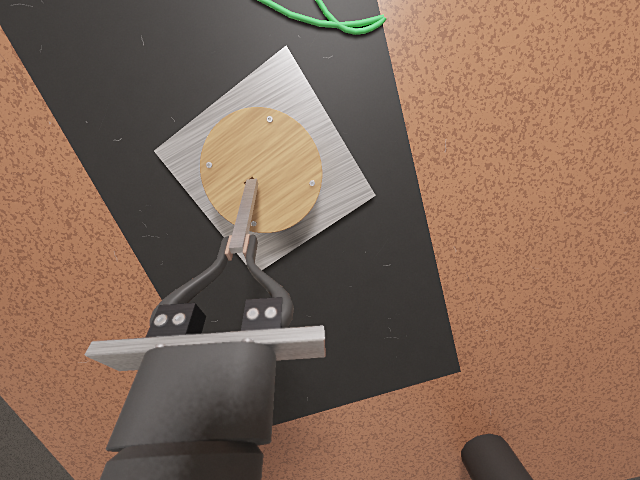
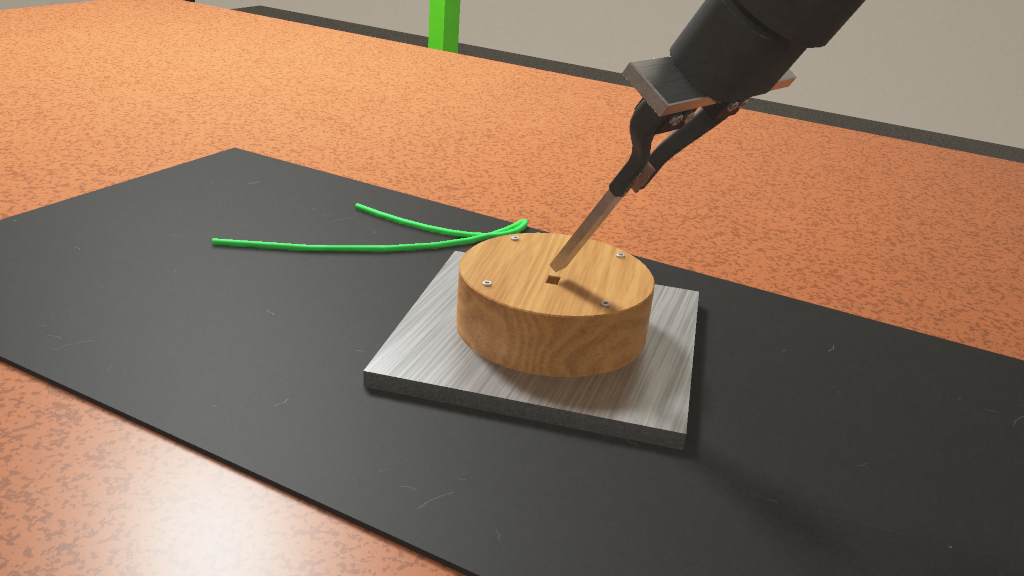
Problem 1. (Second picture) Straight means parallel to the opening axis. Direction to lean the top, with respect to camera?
Away from the camera.
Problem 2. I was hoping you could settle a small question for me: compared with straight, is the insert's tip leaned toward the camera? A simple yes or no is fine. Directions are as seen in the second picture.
No
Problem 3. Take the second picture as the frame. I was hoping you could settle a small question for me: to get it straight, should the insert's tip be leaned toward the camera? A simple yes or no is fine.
Yes
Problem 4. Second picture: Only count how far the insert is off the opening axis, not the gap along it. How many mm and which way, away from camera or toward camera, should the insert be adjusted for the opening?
3 mm toward the camera.
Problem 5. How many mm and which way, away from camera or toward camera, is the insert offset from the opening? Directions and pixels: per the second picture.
3 mm away from the camera.
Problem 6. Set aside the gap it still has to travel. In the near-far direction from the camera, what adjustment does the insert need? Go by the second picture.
Move it nearer the camera.
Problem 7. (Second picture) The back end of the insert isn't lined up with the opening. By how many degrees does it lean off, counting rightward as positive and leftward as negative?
+24°
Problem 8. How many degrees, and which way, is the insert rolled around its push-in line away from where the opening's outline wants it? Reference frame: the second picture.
28° clockwise.
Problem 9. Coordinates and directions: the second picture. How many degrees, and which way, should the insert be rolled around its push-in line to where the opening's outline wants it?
28° counterclockwise.
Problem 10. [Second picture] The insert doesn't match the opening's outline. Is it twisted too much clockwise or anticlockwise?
clockwise
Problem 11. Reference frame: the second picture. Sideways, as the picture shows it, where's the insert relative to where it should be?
Too far right
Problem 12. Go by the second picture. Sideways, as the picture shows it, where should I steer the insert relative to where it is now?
Further left
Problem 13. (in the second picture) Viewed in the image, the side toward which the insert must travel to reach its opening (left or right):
Left
